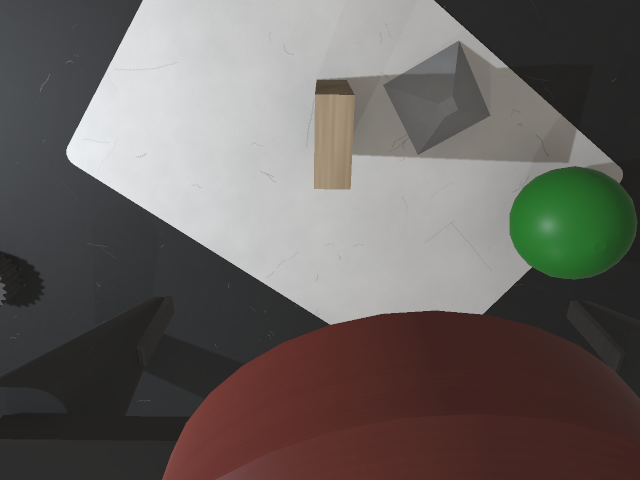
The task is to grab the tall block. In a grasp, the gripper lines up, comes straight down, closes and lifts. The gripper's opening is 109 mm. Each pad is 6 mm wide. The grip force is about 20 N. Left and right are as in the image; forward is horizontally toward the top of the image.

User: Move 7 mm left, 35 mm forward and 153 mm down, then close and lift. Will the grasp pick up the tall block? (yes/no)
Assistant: yes

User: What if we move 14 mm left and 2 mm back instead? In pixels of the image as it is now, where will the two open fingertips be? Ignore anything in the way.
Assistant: (124, 310) and (515, 314)

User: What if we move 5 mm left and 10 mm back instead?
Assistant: (161, 332) and (543, 336)
